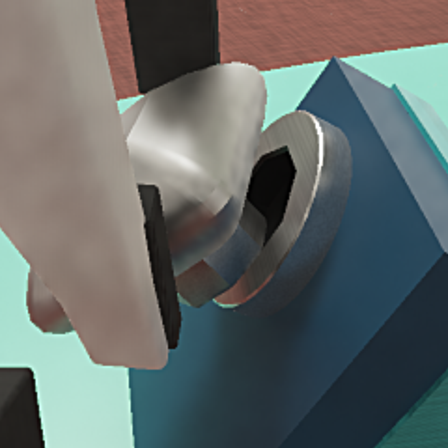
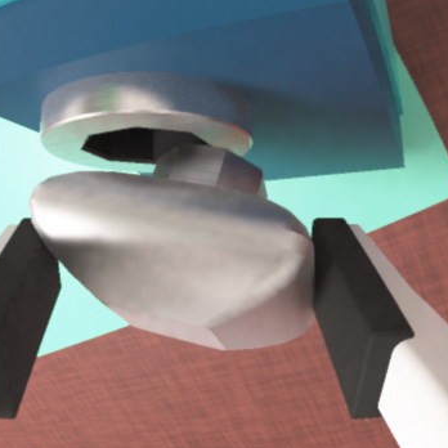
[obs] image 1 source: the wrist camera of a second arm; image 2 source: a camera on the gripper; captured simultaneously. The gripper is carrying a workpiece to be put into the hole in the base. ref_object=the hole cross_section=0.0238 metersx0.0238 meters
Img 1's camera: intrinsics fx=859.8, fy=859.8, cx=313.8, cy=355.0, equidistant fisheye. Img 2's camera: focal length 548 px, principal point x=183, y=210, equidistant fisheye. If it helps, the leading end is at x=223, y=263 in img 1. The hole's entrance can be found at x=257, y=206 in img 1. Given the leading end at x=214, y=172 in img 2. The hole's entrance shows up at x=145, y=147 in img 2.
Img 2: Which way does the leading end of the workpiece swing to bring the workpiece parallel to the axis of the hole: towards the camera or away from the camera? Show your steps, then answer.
If it were straight, the workpiece would be seen about 76° from end-on
It's seen about 64° from end-on
Its tail end leans 76 - 64 = 12° towards the camera, so its leading end points away from the camera
Answer: Towards

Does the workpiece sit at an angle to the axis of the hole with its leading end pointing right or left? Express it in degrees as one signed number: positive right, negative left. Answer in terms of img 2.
17

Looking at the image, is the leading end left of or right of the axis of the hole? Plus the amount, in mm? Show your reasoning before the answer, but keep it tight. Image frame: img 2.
Leading end at x=214, y=172, hole at x=145, y=147
Gap along the axis ≈ 4.4 mm
Pushed straight in, it lands at x=214, y=151
Its miss has a component of 68.9 px right
Scale that way ≈ 4.87 px/mm
Offset = 68.9 / 4.87 = 14.1 mm
Answer: Right, 14.1 mm

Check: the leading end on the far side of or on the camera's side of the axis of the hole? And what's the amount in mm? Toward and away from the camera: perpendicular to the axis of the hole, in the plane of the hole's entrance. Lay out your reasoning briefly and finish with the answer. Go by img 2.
Img 2: leading end at x=214, y=172, hole at x=145, y=147
Img 1: leading end at x=223, y=263, hole at x=257, y=206
Let g be the gap along the axis, d the offset away from img 2's camera, and s the offset to the right in img 2
s ≈ 14.2 mm
In img 2 it looks 4.8 mm out along the axis: 0.96 g + 0.28 d - 0.02 s = 4.8
In img 1 it looks 12.9 mm across the axis (down is positive): 0.62 d + 0.79 s = 12.9
Solving: g = 4.5 mm, d = 2.7 mm
Answer: Far side, 2.7 mm

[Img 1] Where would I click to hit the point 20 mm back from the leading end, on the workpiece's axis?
x=152, y=194

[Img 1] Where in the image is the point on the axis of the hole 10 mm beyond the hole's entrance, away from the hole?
x=215, y=187

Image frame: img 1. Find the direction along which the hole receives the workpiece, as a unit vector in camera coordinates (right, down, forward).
[0.81, 0.30, 0.51]

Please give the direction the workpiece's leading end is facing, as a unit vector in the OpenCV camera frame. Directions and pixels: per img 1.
[0.62, 0.60, 0.51]

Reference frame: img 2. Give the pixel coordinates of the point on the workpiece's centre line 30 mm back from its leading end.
x=171, y=309

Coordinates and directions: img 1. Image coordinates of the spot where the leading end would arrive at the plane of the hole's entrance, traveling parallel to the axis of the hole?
x=242, y=271

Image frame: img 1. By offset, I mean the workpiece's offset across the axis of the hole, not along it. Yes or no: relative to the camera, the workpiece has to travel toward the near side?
No

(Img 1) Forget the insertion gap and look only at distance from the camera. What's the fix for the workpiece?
Move it away from the camera.
